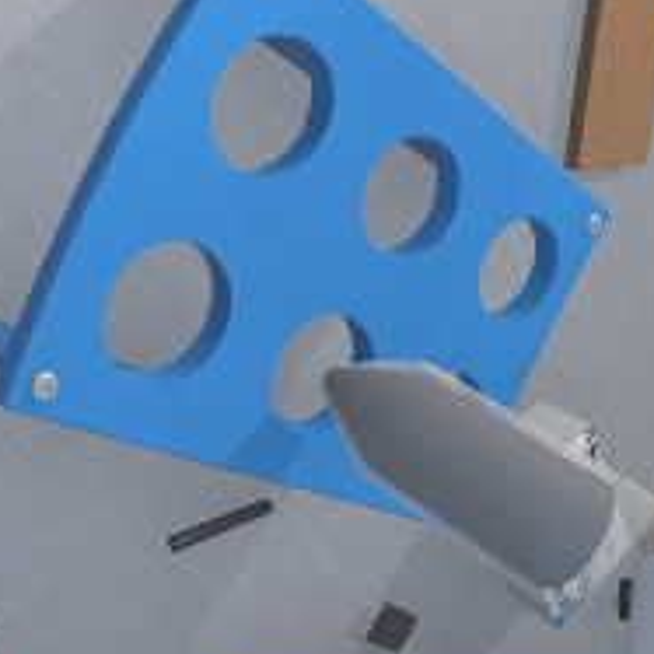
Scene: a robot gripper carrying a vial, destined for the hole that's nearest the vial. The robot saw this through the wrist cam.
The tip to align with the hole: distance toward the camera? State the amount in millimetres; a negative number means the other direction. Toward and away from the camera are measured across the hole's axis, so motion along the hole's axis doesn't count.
+0.4
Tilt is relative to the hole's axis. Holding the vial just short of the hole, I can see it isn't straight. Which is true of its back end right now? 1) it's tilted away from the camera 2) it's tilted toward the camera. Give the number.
1
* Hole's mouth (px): (324, 375)
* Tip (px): (331, 377)
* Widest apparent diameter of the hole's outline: 128 px
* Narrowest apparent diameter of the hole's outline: 94 px
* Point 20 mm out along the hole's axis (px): (384, 409)
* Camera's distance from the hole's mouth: 19.4 cm
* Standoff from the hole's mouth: 1.8 mm
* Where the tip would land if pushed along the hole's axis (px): (326, 374)
